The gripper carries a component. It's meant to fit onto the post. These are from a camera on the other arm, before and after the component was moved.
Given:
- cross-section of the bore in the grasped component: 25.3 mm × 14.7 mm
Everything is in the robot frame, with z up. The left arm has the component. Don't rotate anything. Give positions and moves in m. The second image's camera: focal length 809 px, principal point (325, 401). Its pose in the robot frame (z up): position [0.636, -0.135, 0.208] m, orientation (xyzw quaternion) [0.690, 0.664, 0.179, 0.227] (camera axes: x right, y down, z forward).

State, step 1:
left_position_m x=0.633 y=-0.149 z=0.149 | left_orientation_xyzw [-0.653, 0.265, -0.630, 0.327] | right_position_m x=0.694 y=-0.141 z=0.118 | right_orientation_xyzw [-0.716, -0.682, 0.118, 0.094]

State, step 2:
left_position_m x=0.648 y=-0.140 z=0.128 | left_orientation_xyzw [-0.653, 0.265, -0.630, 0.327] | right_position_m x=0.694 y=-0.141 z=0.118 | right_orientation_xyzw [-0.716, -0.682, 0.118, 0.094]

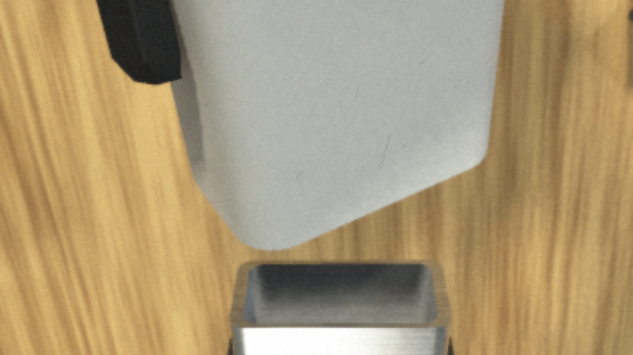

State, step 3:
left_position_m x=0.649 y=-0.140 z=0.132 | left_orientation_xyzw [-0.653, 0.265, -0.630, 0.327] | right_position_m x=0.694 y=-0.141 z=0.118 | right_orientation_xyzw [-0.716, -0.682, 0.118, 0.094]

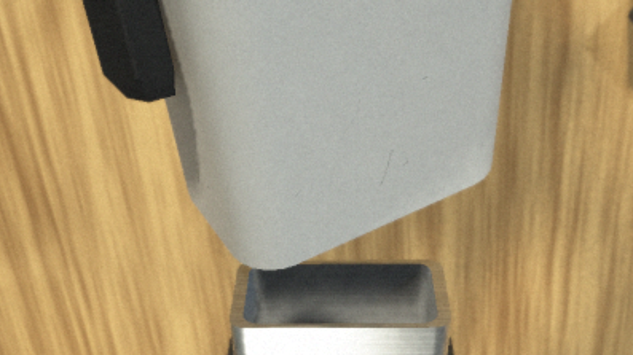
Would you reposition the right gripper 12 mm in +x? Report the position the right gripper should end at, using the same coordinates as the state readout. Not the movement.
x=0.706 y=-0.141 z=0.118
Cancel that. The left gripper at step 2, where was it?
x=0.648 y=-0.140 z=0.128
